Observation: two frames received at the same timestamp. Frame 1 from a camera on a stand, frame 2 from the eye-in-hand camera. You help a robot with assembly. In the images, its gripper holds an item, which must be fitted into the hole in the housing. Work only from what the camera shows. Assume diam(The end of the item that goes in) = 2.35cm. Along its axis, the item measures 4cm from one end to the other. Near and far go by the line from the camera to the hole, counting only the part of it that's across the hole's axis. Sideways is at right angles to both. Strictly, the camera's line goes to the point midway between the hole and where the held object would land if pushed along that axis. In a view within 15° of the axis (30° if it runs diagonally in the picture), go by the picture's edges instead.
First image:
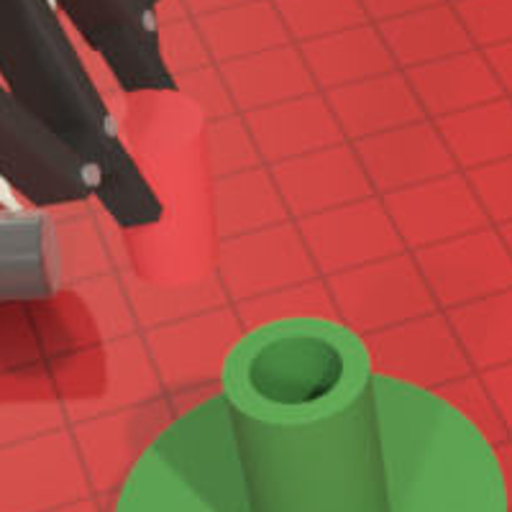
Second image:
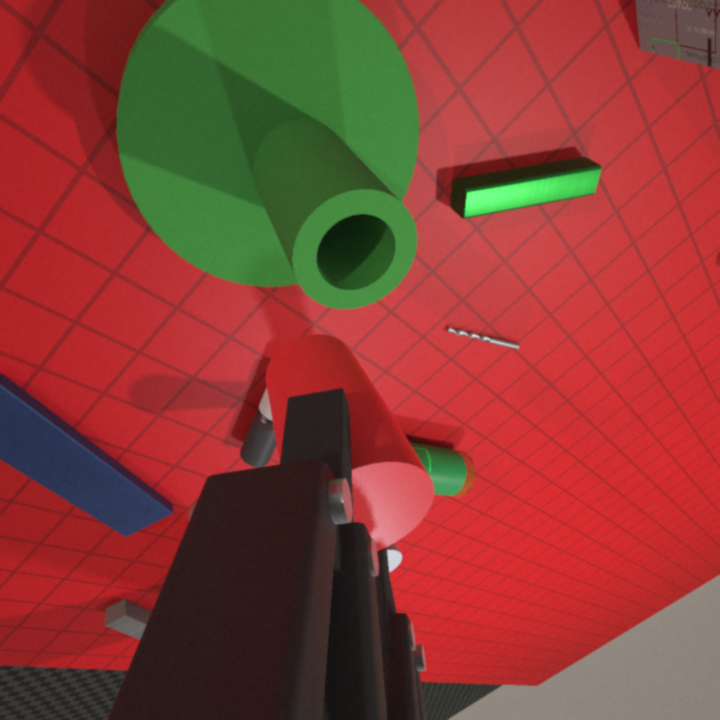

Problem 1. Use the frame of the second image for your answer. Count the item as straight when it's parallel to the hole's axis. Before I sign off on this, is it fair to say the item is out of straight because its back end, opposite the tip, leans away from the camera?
No
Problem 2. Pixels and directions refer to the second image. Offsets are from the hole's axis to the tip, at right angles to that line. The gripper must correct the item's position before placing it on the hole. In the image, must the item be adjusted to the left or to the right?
To the right
